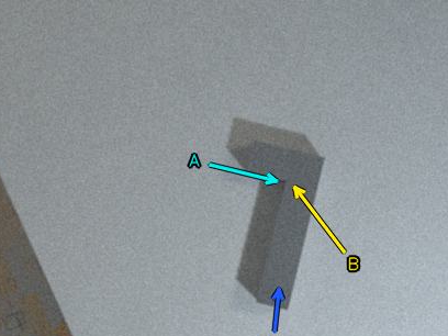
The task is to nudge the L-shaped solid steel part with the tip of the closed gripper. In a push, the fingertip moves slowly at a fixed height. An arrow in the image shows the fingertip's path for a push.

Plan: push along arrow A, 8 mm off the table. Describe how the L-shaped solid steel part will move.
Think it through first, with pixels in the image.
The push goes from (210, 164) to (276, 180).
In the image, it goes mostly right.
The center of mass is at (286, 215).
The push's line passes above the center of mass.
Pushing right, above the center of mass, turns it clockwise.
Answer: It slides, and turns clockwise by about 20° (seen from above).
